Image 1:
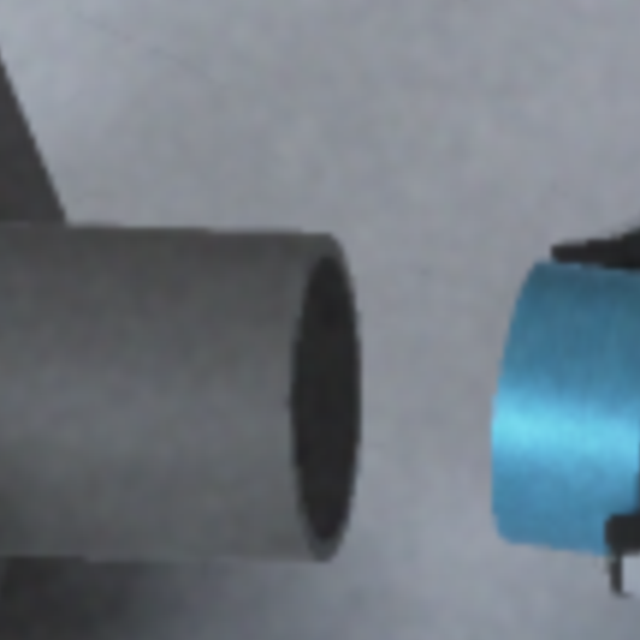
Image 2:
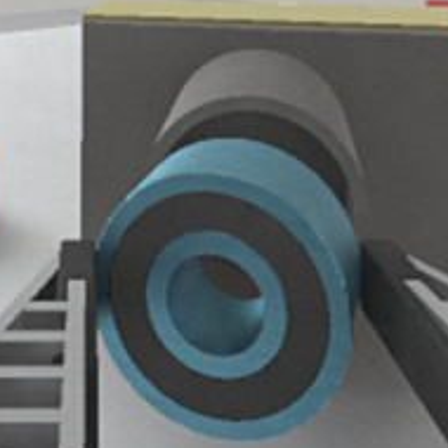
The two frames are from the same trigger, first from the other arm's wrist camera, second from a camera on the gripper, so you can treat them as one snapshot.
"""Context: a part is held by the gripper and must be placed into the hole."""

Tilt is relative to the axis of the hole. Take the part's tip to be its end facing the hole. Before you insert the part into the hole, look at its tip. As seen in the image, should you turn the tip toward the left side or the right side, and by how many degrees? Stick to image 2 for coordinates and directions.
The left side, 8 degrees
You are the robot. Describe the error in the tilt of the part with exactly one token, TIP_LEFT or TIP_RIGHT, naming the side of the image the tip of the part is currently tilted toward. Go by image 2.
TIP_RIGHT
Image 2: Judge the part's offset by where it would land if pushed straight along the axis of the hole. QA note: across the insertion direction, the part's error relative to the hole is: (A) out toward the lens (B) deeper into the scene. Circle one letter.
A
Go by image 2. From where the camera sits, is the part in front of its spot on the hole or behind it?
in front
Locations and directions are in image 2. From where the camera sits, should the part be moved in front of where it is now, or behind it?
behind
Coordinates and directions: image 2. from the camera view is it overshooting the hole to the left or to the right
to the left
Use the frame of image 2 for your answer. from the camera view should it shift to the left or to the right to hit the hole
to the right
